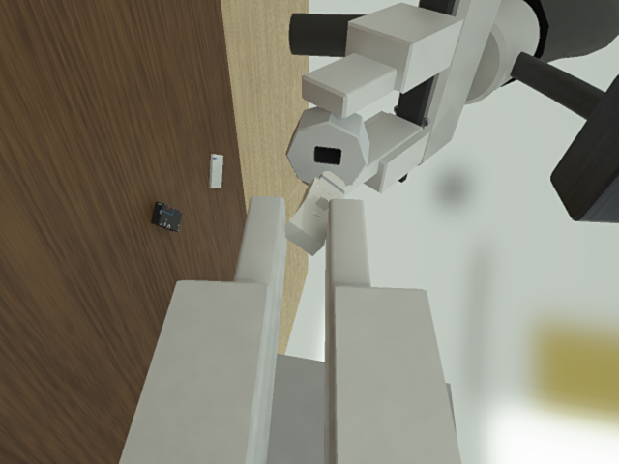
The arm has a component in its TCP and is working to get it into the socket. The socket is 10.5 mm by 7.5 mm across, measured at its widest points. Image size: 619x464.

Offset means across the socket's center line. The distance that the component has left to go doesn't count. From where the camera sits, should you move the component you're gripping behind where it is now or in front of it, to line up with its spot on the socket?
Behind

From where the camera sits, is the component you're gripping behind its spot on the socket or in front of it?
In front

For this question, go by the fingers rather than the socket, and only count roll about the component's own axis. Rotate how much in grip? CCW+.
+29.5°

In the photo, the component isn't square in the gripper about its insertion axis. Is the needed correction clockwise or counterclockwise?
Counterclockwise

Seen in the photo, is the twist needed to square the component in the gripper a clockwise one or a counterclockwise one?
It's a counterclockwise twist.

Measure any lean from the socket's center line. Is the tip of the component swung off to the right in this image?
Yes.

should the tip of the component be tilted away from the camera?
no

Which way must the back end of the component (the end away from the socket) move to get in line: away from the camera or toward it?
Away from the camera

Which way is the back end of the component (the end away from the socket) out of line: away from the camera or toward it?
Toward it

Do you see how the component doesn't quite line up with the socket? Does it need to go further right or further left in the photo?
It needs to go further left.

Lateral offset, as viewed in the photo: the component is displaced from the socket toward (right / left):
Right

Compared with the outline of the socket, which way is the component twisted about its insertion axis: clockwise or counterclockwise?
It's twisted clockwise.

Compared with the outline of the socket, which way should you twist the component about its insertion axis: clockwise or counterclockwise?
Twist it counterclockwise.

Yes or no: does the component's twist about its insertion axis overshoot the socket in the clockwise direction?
Yes
